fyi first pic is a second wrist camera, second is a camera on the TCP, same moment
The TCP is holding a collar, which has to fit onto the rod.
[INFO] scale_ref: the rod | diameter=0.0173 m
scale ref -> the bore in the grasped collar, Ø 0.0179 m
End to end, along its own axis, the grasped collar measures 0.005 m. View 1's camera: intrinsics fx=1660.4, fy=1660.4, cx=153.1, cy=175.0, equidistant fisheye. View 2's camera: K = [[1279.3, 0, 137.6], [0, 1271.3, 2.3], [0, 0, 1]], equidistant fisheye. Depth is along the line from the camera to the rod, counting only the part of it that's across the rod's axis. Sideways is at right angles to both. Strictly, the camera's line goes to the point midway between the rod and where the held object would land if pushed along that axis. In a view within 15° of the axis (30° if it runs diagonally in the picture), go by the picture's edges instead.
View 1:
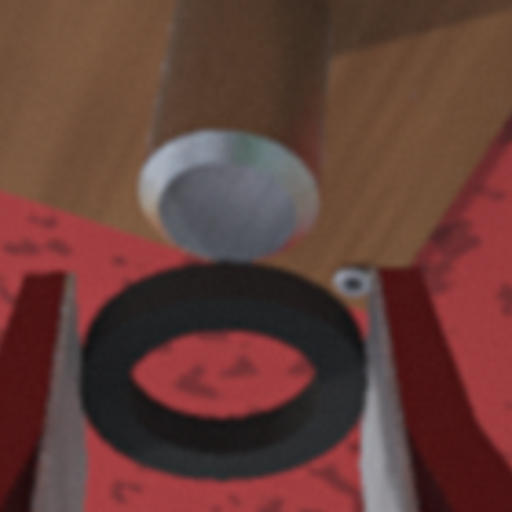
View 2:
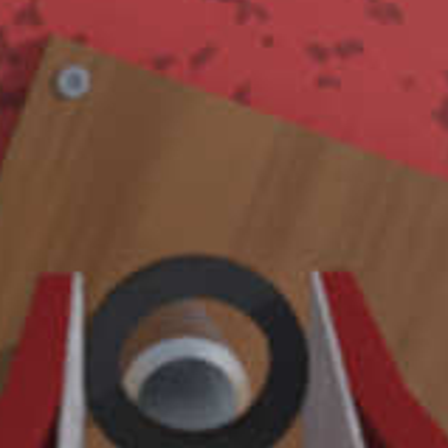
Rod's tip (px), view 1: (226, 213)
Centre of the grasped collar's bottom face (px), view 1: (223, 356)
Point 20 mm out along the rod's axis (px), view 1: (204, 375)
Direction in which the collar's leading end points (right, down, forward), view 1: [0.02, -0.68, 0.73]
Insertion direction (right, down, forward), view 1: [0.13, -0.68, 0.72]
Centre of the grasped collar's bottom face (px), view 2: (194, 360)
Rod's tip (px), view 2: (186, 404)
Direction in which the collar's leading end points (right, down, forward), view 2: [0.00, -0.01, 1.00]
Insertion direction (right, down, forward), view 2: [-0.11, -0.01, 0.99]
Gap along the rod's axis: 10.0 mm
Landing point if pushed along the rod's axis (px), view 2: (182, 338)
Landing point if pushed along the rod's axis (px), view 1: (233, 279)
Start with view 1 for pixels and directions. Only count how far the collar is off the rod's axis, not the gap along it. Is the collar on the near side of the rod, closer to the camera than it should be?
No
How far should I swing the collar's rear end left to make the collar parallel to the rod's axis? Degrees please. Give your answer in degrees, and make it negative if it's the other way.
+6
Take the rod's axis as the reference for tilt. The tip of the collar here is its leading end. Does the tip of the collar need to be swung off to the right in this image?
Yes.
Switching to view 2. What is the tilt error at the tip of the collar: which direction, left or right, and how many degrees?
Right, 6°
